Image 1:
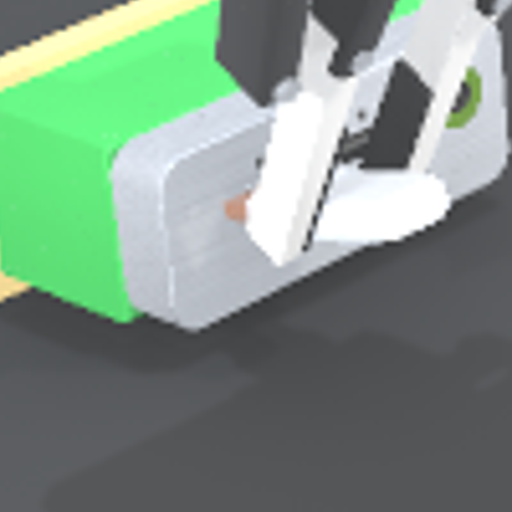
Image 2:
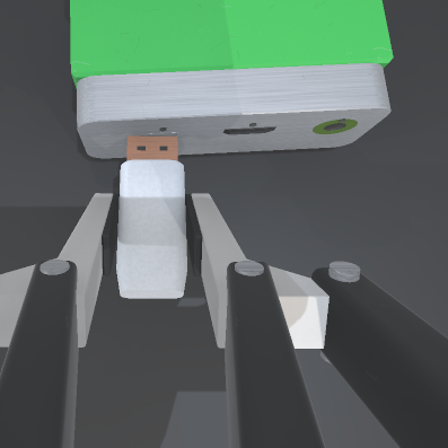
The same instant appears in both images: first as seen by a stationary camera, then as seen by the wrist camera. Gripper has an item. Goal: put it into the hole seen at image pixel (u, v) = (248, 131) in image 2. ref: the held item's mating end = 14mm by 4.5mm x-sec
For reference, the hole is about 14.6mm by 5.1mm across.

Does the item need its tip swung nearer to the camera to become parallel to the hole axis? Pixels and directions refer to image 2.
Yes
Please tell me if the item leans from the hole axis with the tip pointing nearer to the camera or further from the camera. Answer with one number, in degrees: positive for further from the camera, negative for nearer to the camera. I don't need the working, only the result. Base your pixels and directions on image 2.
15
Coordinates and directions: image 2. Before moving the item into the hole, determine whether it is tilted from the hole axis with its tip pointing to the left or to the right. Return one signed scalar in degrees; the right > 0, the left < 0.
1
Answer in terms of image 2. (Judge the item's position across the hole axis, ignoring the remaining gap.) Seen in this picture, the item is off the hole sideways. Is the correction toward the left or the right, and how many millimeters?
Toward the right, 27.5 mm
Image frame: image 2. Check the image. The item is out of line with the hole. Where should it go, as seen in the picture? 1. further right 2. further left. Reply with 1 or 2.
1
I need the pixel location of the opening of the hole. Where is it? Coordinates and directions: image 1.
(363, 142)
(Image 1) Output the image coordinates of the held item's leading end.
(255, 201)
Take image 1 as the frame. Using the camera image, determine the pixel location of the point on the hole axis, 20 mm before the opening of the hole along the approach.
(441, 168)
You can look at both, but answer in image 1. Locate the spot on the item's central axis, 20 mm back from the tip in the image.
(323, 204)
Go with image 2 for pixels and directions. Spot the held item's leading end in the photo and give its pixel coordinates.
(152, 140)
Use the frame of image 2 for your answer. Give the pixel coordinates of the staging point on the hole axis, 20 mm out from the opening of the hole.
(256, 199)
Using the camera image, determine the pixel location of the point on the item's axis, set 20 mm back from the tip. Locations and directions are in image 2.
(152, 202)
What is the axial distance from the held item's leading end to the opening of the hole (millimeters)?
1.0 mm
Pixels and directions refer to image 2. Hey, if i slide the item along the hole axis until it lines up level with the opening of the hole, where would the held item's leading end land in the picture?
(152, 136)
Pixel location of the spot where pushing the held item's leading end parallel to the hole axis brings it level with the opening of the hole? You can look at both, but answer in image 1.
(251, 199)
